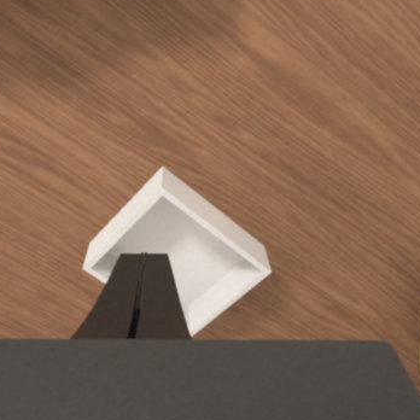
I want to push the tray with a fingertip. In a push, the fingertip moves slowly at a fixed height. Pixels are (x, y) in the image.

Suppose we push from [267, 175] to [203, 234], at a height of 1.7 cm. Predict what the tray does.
It slides along with almost no turn.
